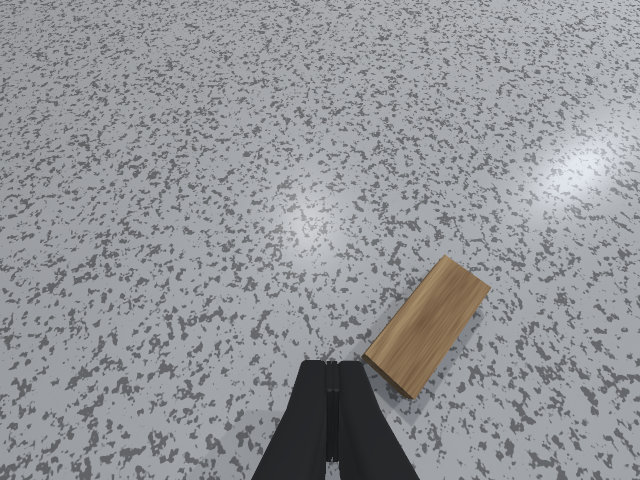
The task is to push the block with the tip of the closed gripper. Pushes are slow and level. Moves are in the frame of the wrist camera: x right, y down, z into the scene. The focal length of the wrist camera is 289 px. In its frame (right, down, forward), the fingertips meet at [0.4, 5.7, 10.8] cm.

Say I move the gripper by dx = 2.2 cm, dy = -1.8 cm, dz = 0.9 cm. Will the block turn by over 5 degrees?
Yes
